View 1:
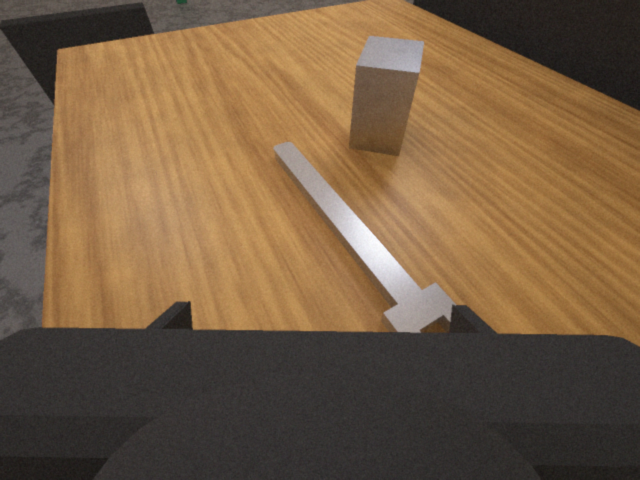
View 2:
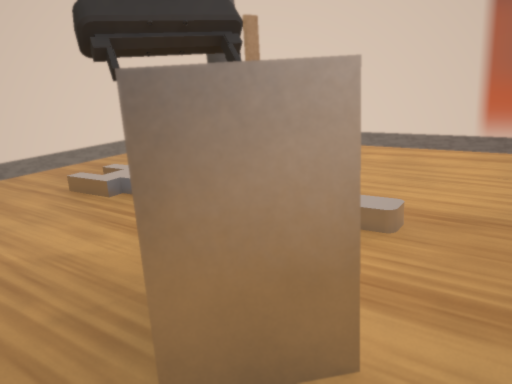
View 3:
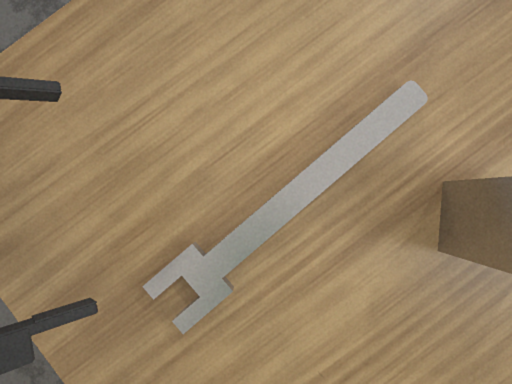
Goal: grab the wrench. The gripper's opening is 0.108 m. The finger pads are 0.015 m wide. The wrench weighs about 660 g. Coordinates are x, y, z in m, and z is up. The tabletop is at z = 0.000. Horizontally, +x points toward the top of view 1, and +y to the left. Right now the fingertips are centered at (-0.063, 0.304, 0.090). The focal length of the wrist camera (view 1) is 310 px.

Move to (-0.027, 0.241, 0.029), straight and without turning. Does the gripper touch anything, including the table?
No

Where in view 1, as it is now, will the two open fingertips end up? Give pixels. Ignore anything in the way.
(334, 304) and (502, 306)

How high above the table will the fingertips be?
0.029 m

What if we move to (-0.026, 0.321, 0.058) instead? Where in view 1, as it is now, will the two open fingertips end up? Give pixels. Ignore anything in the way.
(197, 278) and (385, 280)

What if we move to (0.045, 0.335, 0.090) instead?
(187, 155) and (358, 157)

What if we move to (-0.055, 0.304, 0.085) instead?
(200, 303) and (441, 306)
